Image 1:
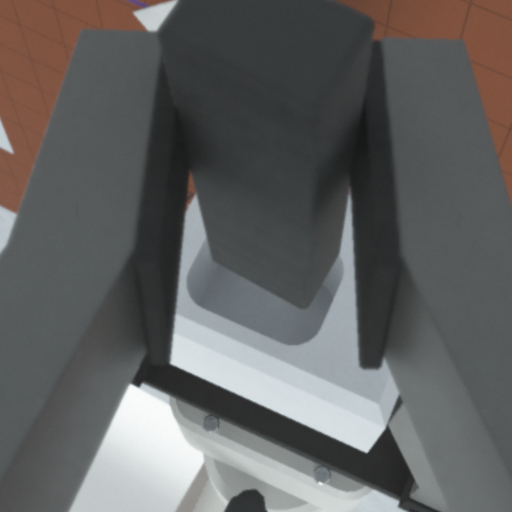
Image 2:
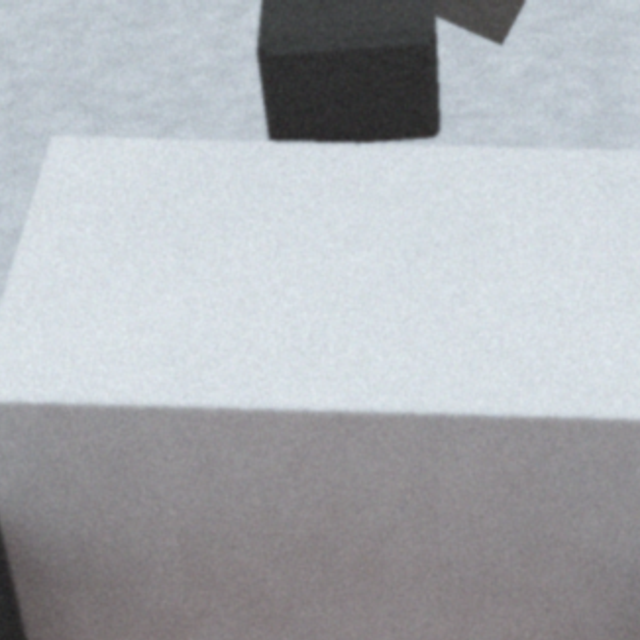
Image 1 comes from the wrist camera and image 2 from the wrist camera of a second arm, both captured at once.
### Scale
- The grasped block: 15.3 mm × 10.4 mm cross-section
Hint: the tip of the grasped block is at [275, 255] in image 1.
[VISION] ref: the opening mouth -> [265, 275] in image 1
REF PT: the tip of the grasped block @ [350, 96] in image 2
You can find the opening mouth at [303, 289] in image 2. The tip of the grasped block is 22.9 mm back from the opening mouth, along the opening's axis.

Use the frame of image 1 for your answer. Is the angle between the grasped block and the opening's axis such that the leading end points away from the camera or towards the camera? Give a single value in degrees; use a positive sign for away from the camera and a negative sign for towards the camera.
1
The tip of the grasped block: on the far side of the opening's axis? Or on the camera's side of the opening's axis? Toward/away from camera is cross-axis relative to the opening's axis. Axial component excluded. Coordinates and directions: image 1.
camera's side
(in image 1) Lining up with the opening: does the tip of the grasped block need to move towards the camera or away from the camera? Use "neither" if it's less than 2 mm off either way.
away
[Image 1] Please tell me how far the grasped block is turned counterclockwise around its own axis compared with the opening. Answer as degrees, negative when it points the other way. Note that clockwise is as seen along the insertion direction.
-6
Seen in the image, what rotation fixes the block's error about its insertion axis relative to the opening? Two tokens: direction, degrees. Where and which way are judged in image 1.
anticlockwise 6
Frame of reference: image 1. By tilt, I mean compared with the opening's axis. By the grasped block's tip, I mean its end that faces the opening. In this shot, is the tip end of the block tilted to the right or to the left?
It's tilted to the right.
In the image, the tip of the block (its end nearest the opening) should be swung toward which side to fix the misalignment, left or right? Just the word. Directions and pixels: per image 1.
left
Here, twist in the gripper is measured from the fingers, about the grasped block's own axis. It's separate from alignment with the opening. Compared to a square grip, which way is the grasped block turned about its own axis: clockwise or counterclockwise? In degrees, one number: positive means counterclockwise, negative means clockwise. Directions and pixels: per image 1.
-29
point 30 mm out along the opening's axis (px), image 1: [266, 205]
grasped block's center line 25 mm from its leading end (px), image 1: [272, 187]
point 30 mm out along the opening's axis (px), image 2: [318, 91]
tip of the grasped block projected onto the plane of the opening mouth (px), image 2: [342, 252]
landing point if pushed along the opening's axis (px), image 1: [273, 302]
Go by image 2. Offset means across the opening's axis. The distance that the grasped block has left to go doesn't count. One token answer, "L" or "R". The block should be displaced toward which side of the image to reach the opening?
L
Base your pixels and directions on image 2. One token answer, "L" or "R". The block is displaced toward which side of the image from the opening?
R
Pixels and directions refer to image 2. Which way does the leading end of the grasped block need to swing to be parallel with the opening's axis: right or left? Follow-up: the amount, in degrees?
1° left
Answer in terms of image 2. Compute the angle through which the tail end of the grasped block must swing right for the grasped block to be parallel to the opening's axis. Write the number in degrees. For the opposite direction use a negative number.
1
